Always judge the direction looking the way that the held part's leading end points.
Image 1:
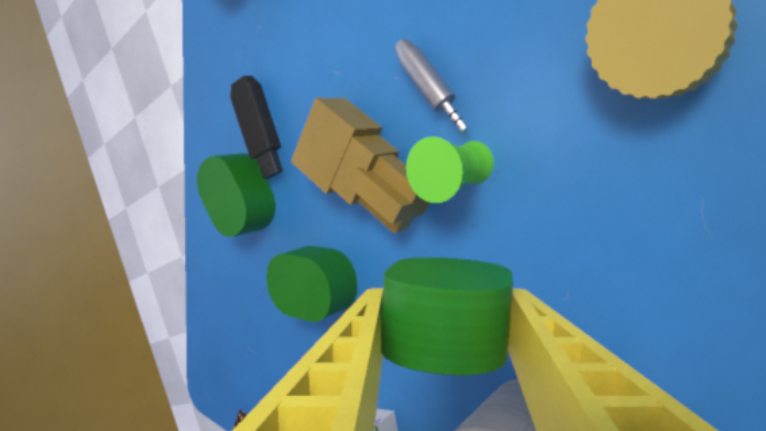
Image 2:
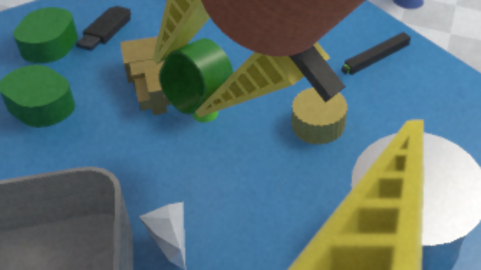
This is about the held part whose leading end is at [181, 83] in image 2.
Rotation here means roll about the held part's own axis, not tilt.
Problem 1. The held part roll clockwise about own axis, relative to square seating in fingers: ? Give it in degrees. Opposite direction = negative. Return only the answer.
9
